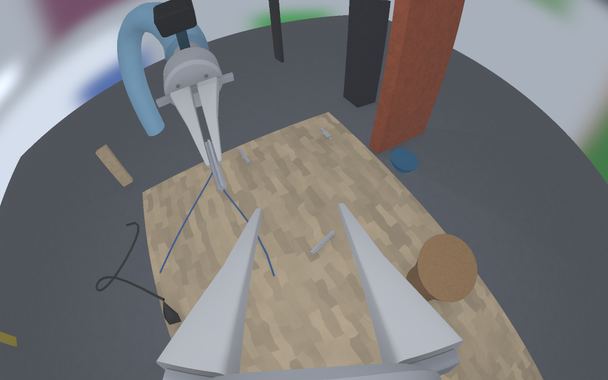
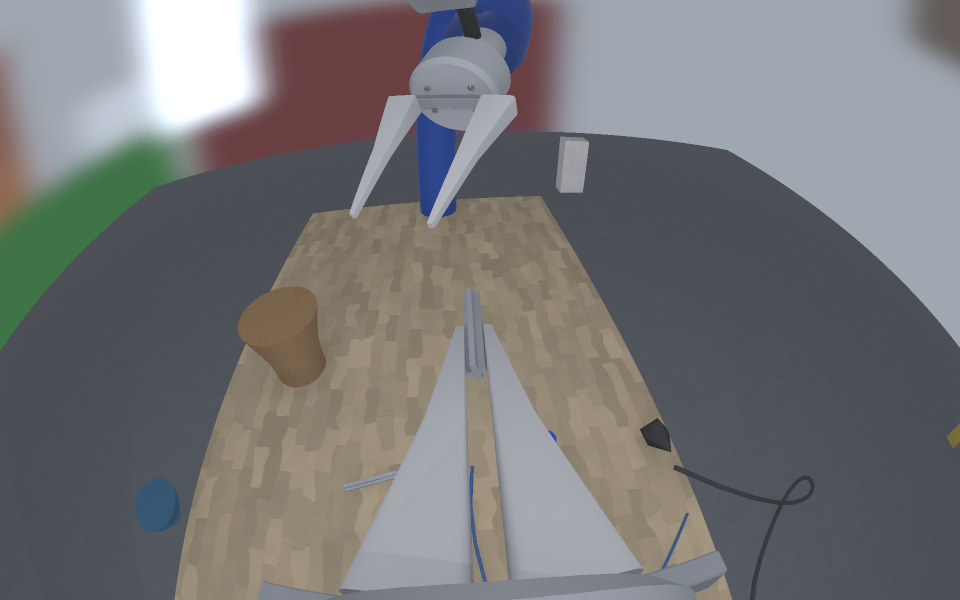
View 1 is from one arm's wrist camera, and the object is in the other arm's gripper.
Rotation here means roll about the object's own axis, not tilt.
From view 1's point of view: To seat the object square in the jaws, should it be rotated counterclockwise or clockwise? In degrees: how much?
19° counterclockwise
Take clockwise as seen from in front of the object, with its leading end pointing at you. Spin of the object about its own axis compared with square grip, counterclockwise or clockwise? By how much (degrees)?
19° clockwise
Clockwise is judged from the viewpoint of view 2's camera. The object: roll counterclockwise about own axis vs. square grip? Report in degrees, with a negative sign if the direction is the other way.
+19
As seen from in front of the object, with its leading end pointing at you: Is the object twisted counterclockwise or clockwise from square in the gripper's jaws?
Clockwise
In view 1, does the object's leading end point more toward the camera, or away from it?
Toward
